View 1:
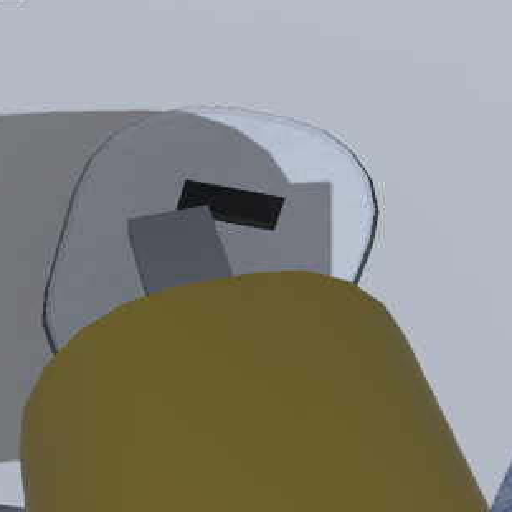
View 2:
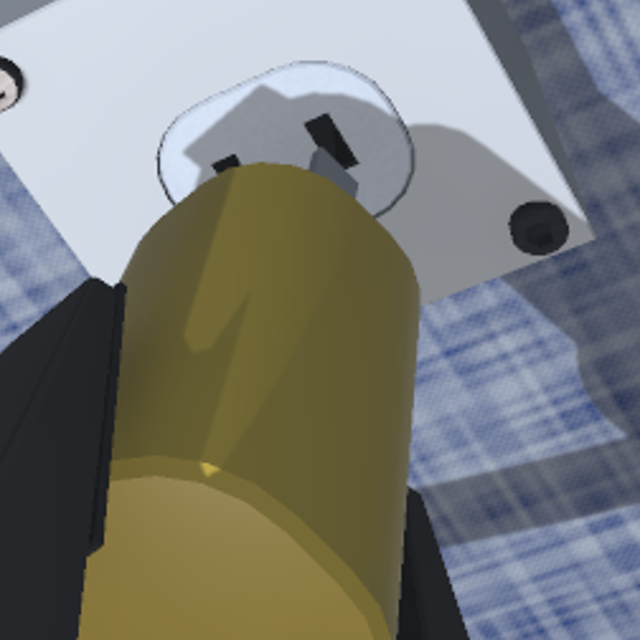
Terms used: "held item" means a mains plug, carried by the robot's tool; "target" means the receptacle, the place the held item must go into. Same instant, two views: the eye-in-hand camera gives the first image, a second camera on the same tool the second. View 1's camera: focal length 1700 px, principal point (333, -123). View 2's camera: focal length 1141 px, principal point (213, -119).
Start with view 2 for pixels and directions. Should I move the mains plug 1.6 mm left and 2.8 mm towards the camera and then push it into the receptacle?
No. Swing the mains plug's rear end 8° right and 5° away from the camera, pivoting on its tip. Turn it 17° clockwise, as seen from its rear end. Then make that move, and push it straight in.
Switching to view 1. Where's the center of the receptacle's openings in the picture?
(209, 267)
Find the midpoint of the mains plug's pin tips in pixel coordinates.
(171, 284)
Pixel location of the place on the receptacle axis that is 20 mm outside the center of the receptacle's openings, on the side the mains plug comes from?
(220, 452)
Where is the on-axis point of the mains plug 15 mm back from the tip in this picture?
(210, 412)
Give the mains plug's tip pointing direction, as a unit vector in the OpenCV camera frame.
[-0.27, -0.40, 0.88]
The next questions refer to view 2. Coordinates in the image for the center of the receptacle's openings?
(284, 163)
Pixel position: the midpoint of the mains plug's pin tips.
(298, 196)
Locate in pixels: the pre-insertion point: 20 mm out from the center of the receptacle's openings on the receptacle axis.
(282, 276)
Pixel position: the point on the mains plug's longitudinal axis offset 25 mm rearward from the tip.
(261, 329)
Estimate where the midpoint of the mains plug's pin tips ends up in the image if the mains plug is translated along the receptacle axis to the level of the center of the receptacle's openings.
(297, 183)
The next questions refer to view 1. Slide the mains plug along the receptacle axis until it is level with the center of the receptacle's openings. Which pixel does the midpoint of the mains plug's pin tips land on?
(170, 262)
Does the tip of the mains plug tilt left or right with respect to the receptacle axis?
left
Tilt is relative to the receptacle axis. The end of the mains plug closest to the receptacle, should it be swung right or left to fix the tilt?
It should be swung right.
